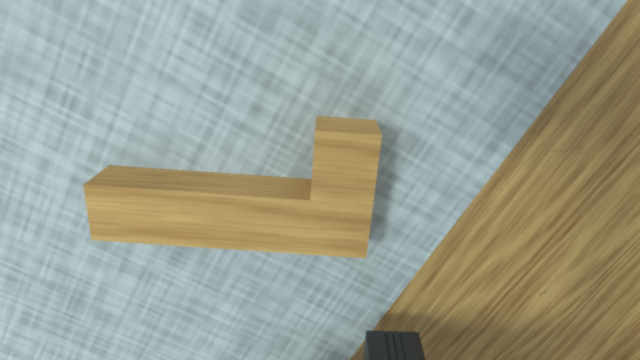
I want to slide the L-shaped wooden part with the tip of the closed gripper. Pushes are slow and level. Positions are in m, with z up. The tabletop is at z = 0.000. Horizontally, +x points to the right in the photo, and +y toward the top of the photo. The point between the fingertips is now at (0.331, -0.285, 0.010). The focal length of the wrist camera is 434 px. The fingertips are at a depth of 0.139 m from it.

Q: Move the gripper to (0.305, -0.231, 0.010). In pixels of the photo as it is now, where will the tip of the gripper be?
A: (303, 195)

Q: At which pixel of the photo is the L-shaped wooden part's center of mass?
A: (255, 200)

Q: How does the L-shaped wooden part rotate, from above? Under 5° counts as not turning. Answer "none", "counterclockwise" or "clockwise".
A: counterclockwise
